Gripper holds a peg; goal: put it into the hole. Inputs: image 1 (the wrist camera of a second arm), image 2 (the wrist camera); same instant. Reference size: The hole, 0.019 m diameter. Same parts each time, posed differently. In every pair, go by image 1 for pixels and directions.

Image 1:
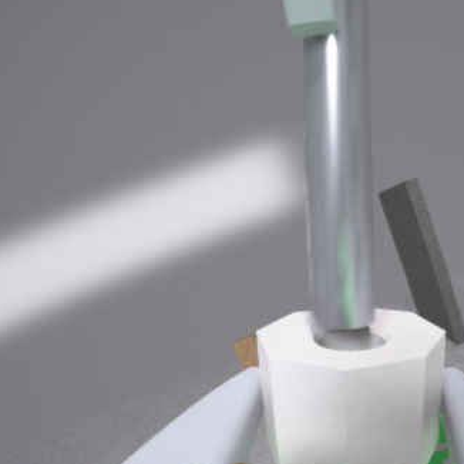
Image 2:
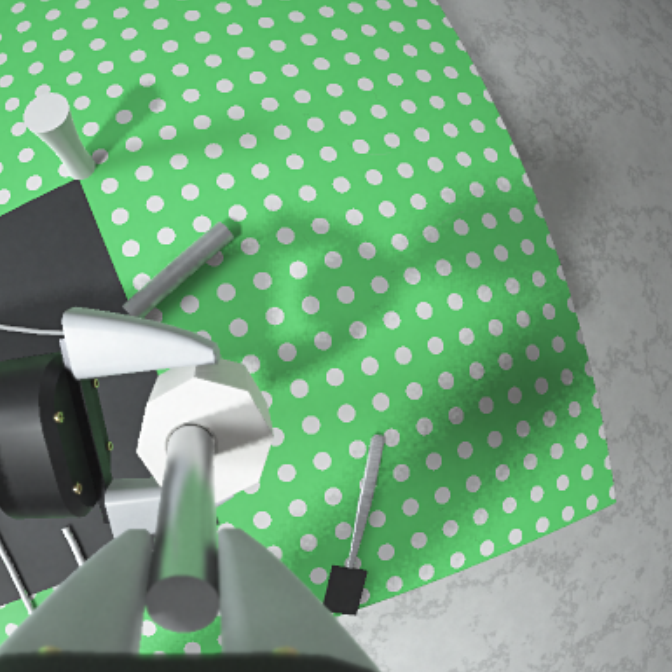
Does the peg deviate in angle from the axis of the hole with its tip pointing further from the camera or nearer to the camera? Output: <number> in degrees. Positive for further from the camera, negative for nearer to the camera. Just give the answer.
-2.5

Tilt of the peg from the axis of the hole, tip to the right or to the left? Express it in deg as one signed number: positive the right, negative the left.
1.2

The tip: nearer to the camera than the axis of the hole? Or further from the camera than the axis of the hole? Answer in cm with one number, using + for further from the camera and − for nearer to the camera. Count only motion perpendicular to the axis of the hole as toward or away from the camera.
0.04

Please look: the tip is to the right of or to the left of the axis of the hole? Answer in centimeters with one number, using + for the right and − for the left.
-0.22

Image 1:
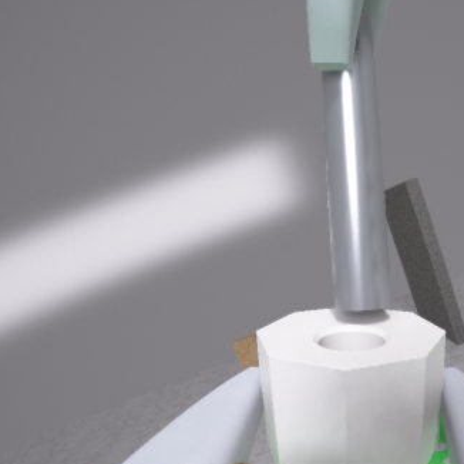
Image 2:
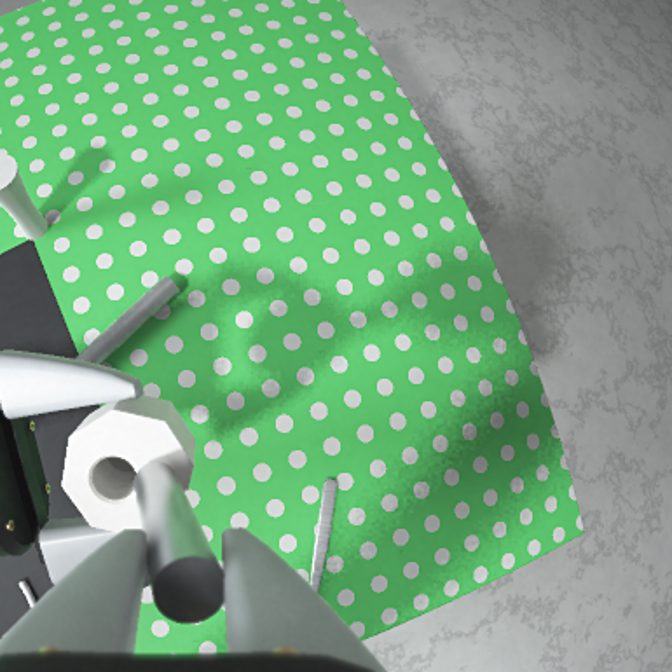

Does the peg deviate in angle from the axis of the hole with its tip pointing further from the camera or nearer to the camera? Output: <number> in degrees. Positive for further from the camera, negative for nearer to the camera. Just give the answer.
-10.3

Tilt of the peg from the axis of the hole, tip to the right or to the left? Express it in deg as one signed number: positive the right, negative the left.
3.3

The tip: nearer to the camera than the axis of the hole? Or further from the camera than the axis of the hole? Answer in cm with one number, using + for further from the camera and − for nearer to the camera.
1.71

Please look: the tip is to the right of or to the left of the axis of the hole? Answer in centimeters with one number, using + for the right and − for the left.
0.35

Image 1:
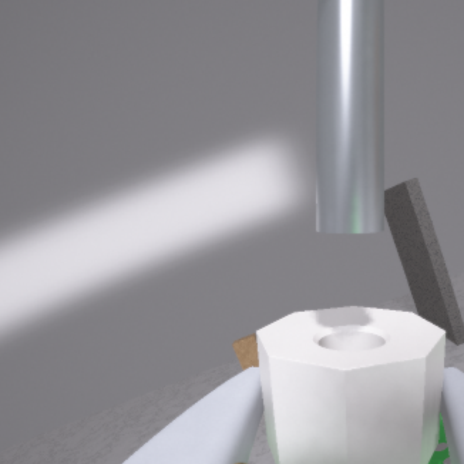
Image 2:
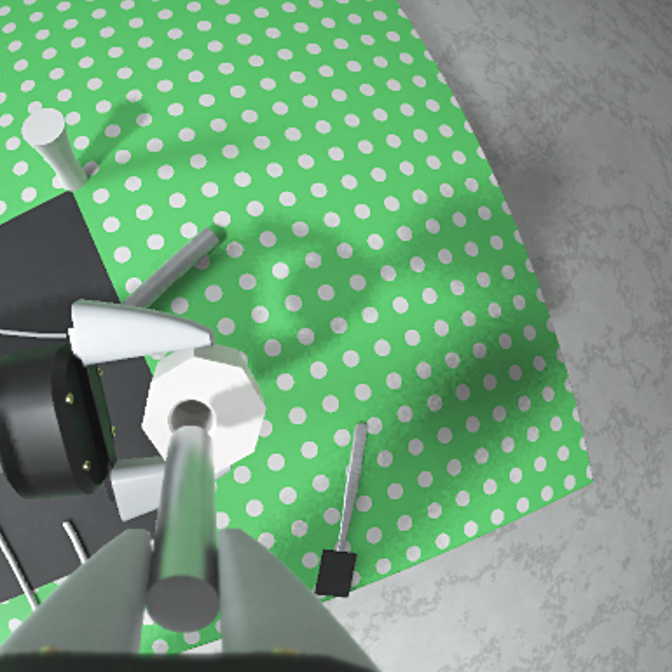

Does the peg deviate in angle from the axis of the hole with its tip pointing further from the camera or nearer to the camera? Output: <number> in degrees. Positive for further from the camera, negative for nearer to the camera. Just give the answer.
0.0

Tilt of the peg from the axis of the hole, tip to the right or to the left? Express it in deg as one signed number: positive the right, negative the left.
0.0

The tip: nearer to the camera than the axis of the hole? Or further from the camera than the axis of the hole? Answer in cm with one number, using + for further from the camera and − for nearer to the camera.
0.00

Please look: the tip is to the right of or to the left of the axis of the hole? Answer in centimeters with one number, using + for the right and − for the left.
0.00

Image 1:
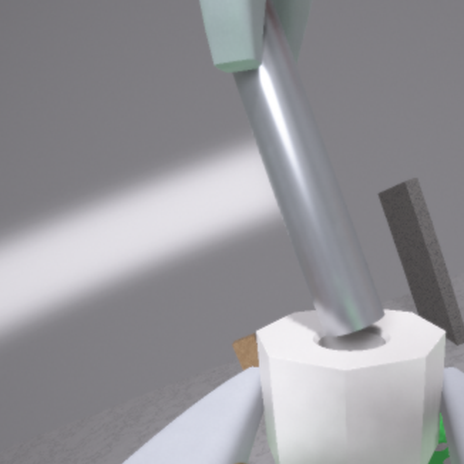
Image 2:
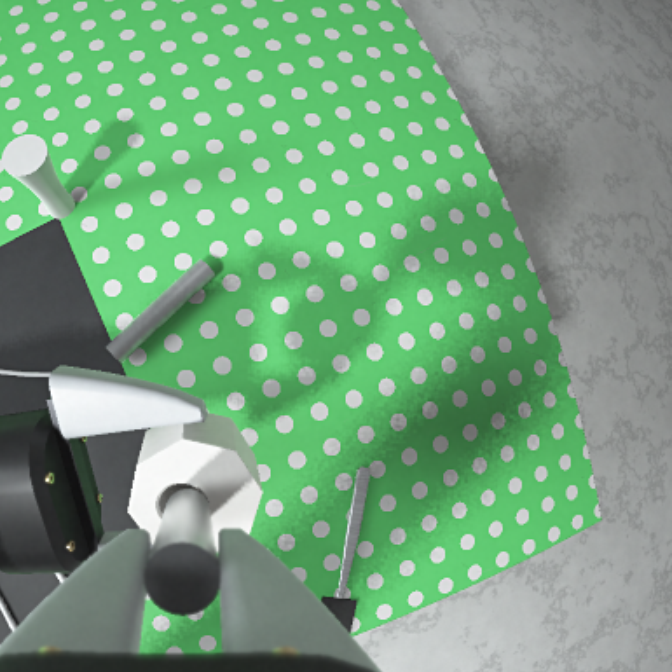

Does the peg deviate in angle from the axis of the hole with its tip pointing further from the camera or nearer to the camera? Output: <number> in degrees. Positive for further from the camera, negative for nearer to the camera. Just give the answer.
-5.1

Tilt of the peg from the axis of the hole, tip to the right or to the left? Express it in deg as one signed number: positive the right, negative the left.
19.0

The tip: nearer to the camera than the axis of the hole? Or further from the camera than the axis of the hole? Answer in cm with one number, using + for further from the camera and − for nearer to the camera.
0.22

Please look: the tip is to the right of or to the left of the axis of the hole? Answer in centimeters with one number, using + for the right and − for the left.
0.10
